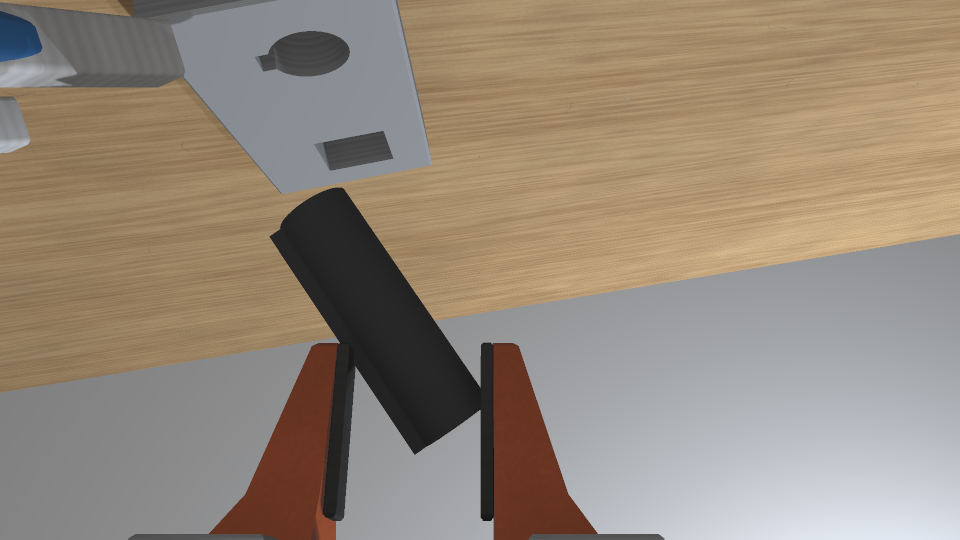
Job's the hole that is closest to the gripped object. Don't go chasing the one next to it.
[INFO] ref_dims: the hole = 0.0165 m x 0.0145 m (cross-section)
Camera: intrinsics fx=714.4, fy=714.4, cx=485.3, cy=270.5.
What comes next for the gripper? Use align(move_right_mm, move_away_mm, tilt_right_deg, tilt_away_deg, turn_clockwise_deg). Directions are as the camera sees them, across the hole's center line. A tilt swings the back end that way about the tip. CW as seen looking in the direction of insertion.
align(3.4, -0.4, -24, -2, 4)
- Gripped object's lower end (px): [313, 210]
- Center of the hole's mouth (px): [309, 54]
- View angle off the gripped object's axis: 72°
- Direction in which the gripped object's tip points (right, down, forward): [-0.57, -0.81, 0.11]
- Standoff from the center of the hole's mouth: 29.5 mm
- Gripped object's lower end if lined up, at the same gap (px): [333, 206]
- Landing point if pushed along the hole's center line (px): [290, 57]
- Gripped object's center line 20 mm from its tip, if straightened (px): [330, 323]
